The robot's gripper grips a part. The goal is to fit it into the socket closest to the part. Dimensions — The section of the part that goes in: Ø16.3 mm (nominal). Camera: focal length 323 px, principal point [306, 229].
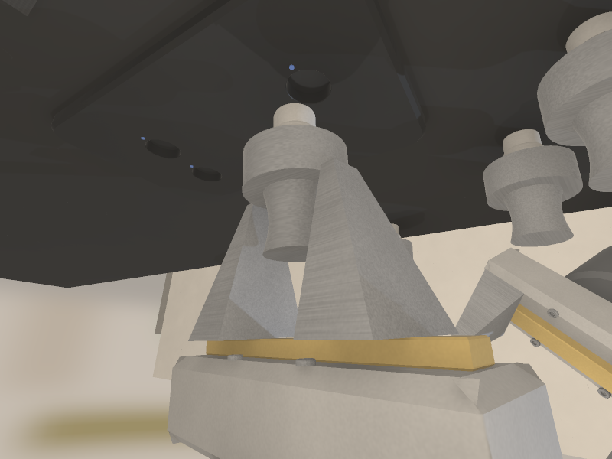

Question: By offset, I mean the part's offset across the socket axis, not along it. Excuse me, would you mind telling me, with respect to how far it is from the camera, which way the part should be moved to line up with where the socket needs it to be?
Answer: Farther from the camera

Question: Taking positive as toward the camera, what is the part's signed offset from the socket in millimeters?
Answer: +2 mm

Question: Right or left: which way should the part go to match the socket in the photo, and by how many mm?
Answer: Right, 5 mm

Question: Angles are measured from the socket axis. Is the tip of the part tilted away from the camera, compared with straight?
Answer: No

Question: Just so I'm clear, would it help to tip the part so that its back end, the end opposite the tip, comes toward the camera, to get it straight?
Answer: Yes

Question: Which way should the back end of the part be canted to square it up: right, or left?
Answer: It should be canted left.
